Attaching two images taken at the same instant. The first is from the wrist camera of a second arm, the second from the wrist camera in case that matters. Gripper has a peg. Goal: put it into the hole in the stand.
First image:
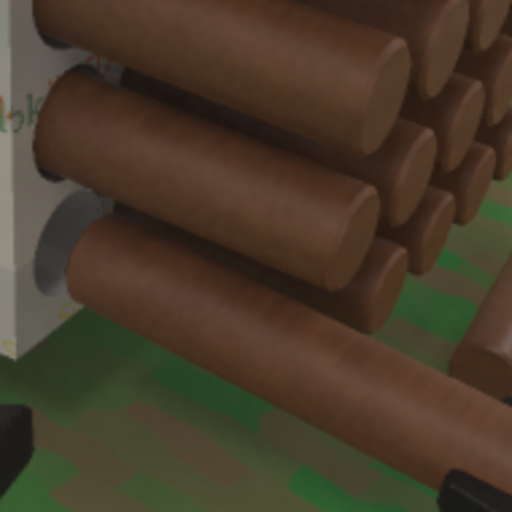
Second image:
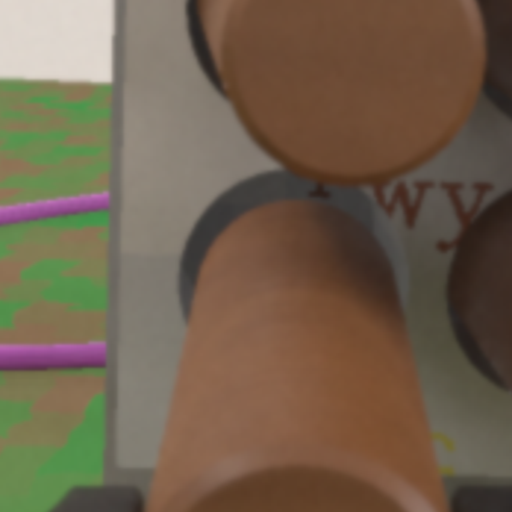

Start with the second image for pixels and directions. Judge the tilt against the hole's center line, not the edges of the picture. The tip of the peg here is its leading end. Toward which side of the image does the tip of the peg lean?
Right
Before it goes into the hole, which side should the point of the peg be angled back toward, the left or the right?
It should be angled back toward the left.
